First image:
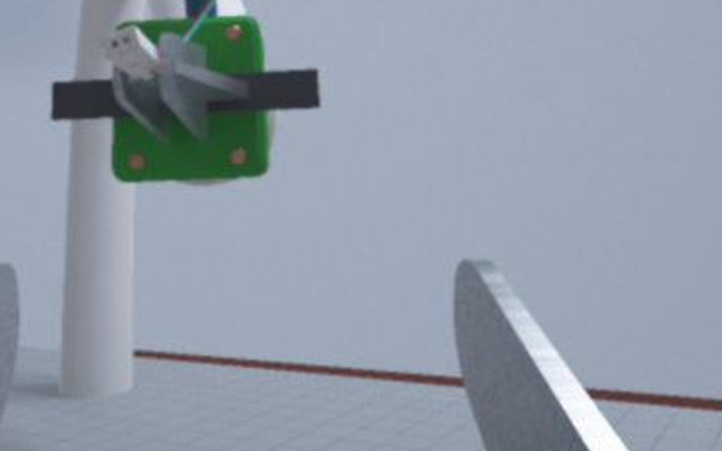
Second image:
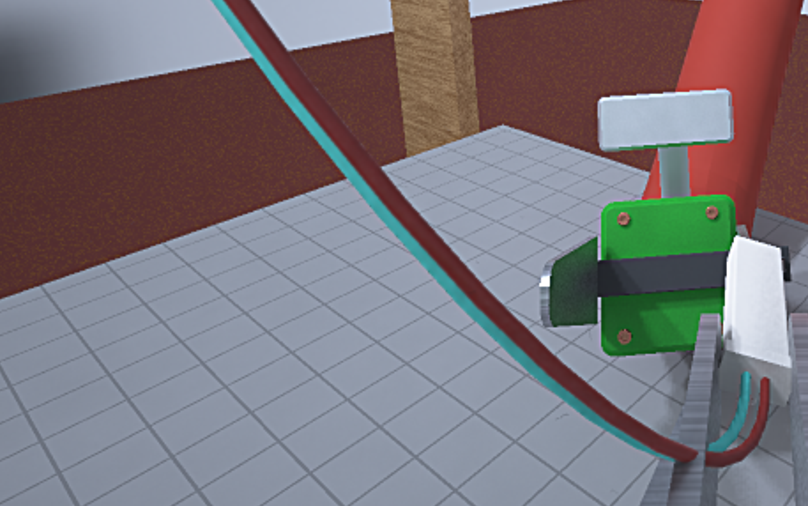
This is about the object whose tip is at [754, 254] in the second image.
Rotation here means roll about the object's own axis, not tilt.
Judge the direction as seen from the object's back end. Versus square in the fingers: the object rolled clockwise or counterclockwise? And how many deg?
18° clockwise
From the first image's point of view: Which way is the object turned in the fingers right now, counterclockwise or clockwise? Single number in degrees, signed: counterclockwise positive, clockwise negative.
18
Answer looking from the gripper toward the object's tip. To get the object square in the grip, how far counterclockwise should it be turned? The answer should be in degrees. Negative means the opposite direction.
18
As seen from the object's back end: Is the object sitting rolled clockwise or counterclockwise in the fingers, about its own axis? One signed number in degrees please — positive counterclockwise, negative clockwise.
-18
